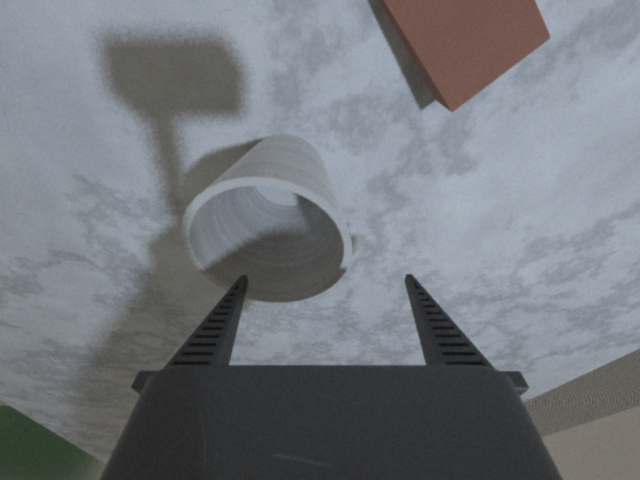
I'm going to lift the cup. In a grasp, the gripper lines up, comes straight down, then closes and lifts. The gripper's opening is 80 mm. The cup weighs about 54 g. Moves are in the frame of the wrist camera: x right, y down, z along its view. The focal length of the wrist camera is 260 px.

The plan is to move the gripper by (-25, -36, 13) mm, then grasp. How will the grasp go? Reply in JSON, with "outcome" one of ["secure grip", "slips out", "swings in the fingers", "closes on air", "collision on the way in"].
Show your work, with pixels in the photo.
Open fingertips: (208, 210) and (351, 208)
Their height above the table: 41 mm
Way in: clear.
The fingers overlap it by 36 mm from their tips.
Width at the pads: 74 mm
Once gripped, the pads press on it head-on.
Weight: about 54 g
Center of mass: (280, 203), 1 mm horizontally from the middle of where it's gripped
The pads can hold that.
Answer: {"outcome": "secure grip"}
